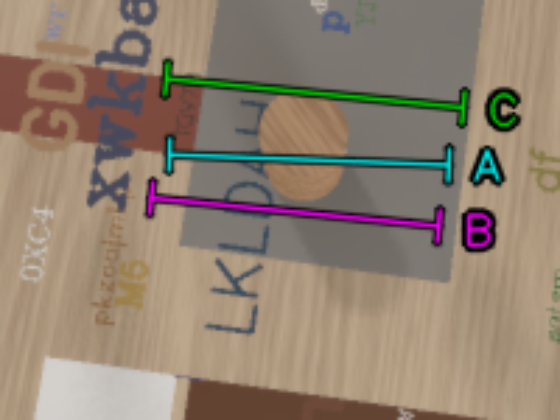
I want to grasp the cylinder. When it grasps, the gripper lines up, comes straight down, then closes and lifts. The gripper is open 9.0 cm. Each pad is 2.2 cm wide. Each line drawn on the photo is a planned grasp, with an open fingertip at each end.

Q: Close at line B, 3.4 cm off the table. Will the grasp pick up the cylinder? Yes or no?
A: No
